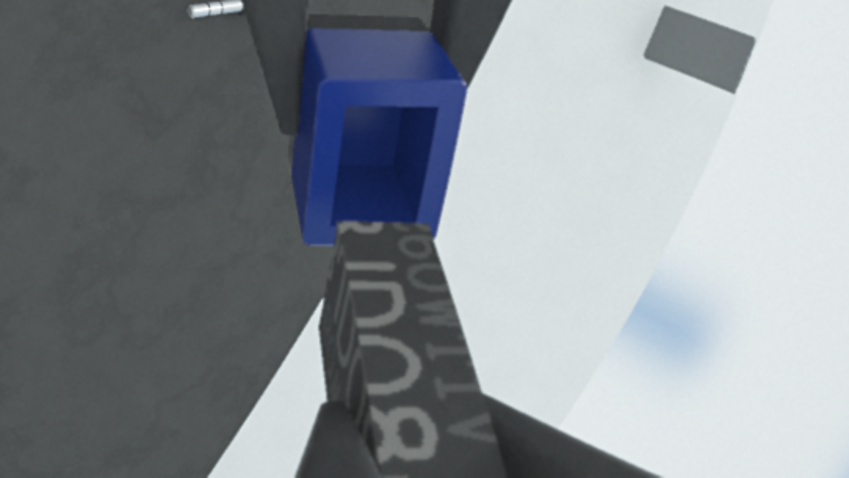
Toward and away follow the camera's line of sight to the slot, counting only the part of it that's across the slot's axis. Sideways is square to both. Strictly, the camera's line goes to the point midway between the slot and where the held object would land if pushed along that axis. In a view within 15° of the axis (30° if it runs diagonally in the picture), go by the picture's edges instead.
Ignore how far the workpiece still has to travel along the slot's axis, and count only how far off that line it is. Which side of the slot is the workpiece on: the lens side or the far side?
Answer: the far side
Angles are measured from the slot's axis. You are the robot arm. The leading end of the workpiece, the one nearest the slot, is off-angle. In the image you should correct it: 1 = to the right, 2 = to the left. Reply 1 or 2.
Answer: 2
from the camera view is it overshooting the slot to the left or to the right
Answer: to the left
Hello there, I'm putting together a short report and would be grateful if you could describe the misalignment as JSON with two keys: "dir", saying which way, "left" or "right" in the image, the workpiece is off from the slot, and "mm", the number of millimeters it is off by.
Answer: {"dir": "left", "mm": 9.2}
